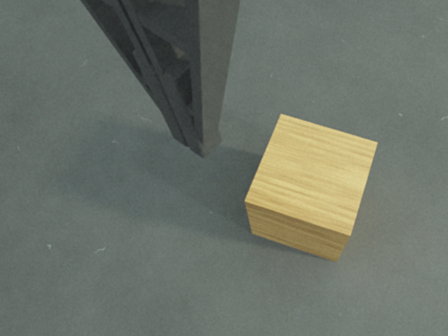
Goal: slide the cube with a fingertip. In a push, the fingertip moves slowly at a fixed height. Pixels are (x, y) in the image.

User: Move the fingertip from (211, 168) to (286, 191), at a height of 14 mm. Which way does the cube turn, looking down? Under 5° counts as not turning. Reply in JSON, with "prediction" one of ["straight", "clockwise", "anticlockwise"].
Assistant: {"prediction": "straight"}
